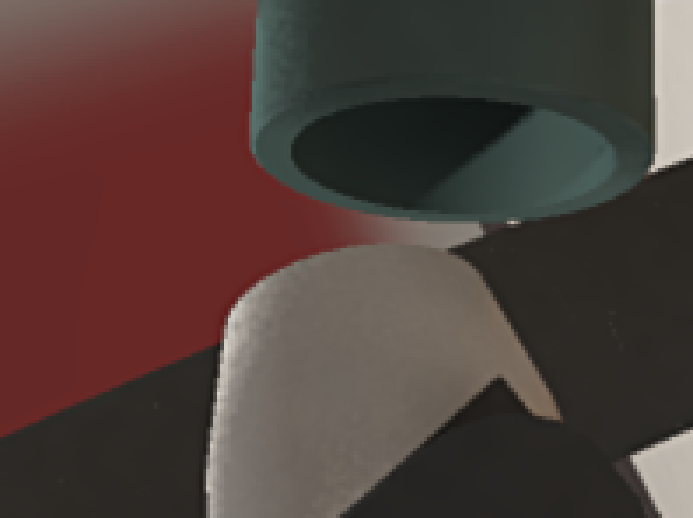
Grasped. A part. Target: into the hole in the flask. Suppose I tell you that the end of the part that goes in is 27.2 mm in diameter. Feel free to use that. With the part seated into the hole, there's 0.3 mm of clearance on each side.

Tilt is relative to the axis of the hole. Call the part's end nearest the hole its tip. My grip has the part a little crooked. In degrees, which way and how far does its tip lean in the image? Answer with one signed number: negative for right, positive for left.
12.4°

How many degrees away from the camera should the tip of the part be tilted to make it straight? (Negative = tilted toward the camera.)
-16.8°

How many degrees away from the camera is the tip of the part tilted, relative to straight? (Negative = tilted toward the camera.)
16.8°

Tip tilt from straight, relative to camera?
16.8° away from the camera.

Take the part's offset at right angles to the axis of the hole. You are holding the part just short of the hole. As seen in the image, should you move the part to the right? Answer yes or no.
Yes

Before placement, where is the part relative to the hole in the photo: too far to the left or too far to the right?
It's too far to the left.

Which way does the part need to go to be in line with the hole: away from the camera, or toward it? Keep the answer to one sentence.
It needs to go away from the camera.

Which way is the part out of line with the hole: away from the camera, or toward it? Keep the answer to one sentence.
It is out of line toward the camera.

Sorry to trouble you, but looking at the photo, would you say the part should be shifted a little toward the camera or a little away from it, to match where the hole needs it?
away
